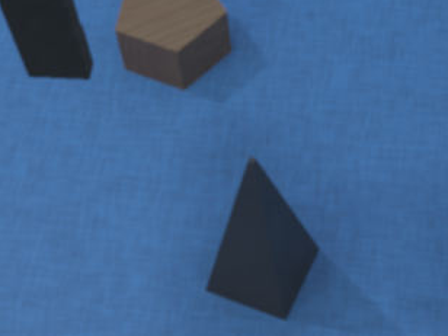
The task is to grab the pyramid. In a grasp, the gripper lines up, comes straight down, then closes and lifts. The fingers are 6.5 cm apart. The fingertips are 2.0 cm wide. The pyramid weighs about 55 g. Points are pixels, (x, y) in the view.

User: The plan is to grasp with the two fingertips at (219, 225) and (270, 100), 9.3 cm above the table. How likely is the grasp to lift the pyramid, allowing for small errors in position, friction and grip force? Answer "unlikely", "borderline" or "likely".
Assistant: borderline
